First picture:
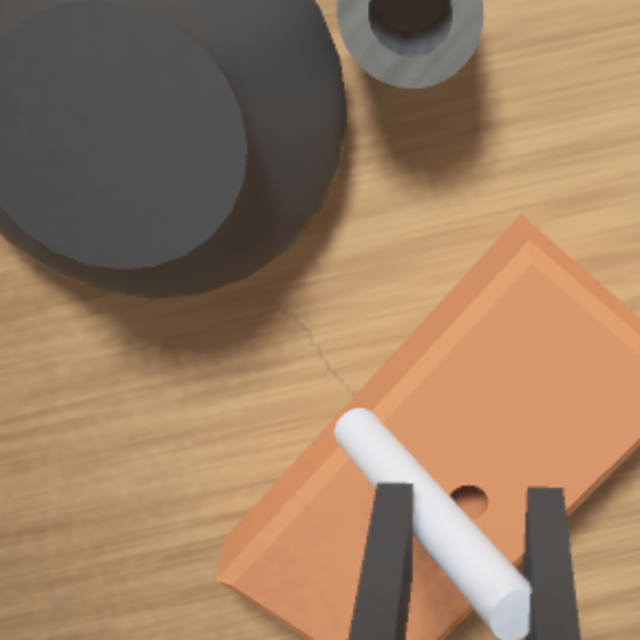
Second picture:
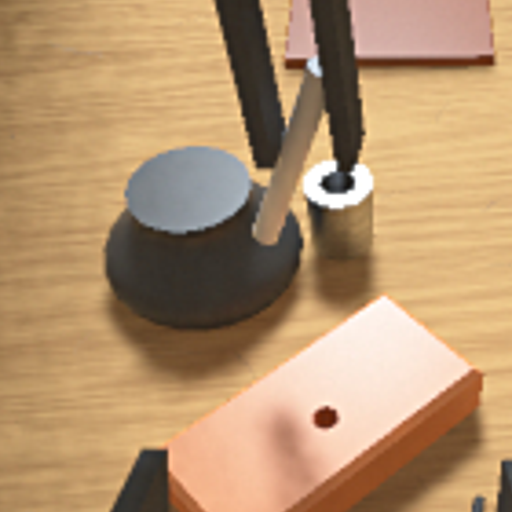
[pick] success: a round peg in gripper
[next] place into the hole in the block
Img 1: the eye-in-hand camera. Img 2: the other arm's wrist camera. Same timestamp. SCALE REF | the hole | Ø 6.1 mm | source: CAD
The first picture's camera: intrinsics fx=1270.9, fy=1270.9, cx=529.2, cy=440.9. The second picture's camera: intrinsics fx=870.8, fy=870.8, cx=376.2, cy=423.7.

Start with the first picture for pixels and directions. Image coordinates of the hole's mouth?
[467, 502]
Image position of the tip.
[356, 429]
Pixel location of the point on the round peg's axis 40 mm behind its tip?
[504, 599]
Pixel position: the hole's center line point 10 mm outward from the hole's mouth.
[471, 537]
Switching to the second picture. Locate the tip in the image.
[265, 234]
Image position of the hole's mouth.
[325, 418]
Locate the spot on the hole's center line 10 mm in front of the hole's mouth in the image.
[321, 391]
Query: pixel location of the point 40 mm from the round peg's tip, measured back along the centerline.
[318, 80]
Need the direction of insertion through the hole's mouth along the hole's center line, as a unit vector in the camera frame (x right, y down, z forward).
[0.03, 0.56, 0.83]
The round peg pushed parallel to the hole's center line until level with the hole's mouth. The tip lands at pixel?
[281, 322]
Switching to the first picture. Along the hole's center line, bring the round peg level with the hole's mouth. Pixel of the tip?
[361, 340]
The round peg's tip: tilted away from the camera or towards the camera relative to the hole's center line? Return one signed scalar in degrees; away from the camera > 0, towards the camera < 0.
-0.4
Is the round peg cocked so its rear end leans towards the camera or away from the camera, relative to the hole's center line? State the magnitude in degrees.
Away, 0.4°
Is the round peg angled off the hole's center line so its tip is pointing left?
Yes
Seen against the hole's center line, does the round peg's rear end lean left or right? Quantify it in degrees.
Right, 21.1°
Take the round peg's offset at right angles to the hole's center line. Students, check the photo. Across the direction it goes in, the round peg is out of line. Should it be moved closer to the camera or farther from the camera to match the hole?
Farther
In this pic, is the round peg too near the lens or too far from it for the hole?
Too near
